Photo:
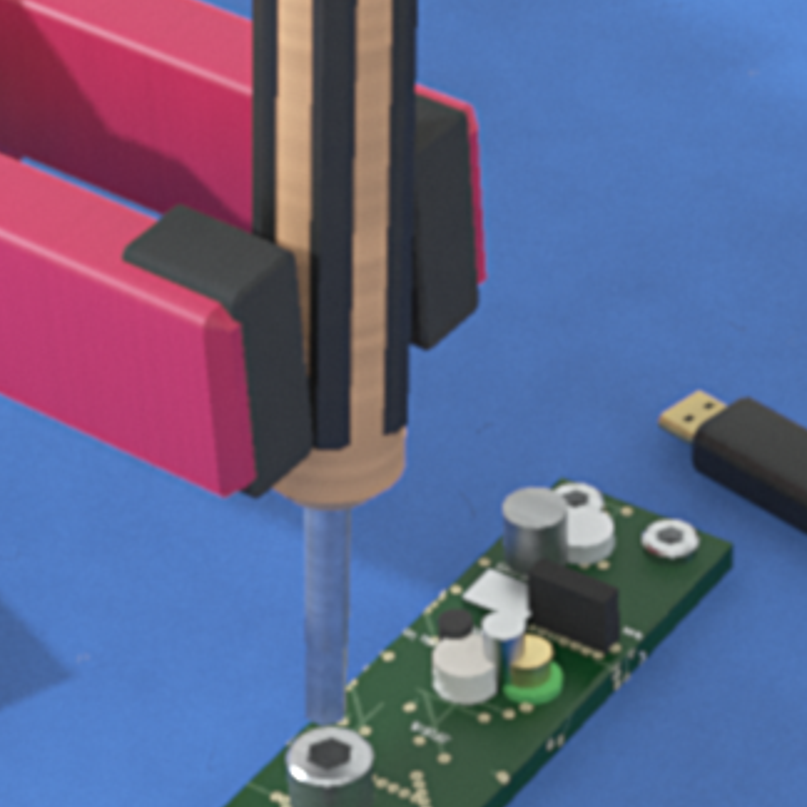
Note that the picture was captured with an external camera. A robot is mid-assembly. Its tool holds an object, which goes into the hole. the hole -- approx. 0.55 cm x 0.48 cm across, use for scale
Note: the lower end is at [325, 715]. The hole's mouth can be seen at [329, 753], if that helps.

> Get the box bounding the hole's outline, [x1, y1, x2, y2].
[306, 737, 352, 769]
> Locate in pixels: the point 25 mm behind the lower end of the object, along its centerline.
[328, 524]
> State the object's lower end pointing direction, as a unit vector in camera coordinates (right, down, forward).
[-0.01, 0.89, 0.46]
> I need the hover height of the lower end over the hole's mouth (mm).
3.5
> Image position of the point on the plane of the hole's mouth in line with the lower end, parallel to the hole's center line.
[326, 739]
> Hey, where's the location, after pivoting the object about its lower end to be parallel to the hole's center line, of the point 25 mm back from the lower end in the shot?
[315, 535]
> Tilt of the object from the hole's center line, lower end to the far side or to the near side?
Near side
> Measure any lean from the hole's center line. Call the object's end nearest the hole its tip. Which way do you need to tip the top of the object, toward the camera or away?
toward
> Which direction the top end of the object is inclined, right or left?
It is inclined to the right.
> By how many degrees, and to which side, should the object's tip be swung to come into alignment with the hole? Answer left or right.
3 degrees, right
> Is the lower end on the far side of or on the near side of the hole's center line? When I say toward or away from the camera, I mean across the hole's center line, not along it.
Far side
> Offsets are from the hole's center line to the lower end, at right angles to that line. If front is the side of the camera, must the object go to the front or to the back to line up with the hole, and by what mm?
To the front, 2.4 mm.
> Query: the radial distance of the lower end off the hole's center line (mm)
2.4
